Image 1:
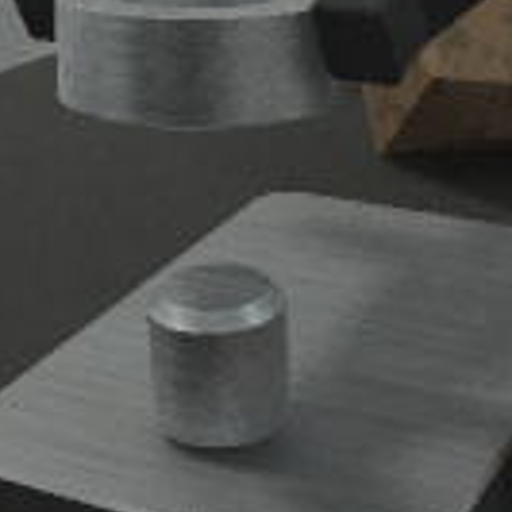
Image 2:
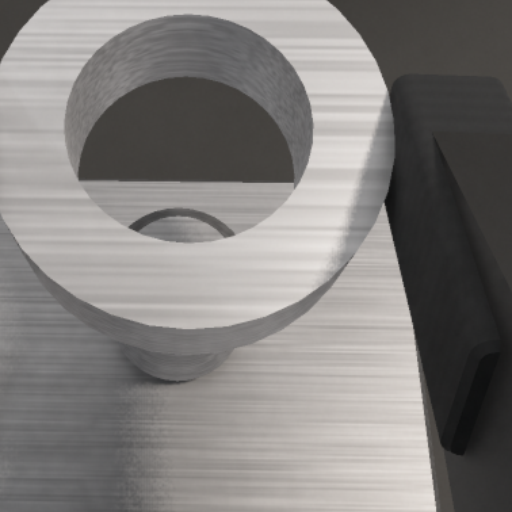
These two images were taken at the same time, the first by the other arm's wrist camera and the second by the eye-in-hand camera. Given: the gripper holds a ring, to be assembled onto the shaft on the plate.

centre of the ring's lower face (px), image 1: [199, 94]
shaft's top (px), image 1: [215, 286]
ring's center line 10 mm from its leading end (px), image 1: [199, 11]
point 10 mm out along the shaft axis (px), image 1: [210, 214]
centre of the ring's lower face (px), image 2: [186, 173]
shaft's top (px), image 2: [178, 269]
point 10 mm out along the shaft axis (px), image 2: [179, 237]
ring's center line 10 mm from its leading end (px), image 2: [187, 132]
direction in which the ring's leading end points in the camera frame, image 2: [0.01, 0.40, 0.92]
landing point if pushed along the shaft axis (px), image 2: [182, 268]
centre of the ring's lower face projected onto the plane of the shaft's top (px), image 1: [211, 286]
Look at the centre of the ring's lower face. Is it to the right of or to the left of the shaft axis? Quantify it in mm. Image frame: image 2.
0.4 mm right
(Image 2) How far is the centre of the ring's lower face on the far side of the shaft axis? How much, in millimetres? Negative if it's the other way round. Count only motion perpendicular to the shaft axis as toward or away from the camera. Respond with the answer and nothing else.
0.2
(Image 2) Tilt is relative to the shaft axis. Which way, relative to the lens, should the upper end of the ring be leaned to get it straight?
Away from the lens
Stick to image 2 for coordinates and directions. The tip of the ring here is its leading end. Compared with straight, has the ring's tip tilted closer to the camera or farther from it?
Farther from the camera.
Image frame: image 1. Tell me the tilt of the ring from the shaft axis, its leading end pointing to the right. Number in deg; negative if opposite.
-3
